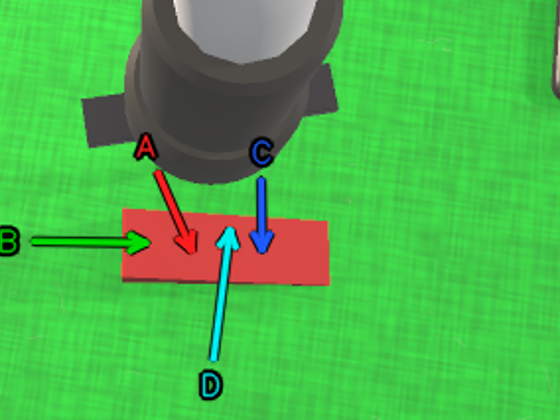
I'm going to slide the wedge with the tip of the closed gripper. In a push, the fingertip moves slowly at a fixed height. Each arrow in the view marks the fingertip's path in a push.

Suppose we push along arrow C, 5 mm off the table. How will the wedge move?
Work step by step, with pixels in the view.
The push goes from [261, 180] to [262, 249].
In the view, it goes mostly down.
The center of mass is at [198, 249].
The push's line passes right of the center of mass.
Pushing down, right of the center of mass, turns it clockwise.
Answer: It slides, and turns clockwise by about 20° (seen from above).
